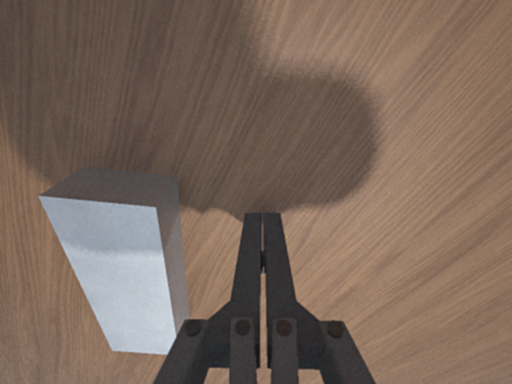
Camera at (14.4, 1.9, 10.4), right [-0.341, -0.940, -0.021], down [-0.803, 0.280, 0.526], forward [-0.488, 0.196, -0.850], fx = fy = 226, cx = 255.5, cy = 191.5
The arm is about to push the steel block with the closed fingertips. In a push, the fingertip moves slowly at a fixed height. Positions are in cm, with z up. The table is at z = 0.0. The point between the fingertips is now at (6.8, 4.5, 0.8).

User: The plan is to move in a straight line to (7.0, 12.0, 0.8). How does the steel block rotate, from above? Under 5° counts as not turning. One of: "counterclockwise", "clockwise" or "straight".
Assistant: counterclockwise
